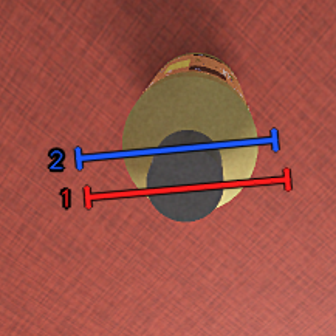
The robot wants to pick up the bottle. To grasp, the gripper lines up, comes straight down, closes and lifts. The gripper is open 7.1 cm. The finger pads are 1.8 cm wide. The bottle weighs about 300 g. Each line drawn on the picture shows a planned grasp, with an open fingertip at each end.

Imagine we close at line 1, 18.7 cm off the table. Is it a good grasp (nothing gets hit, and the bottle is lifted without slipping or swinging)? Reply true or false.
false
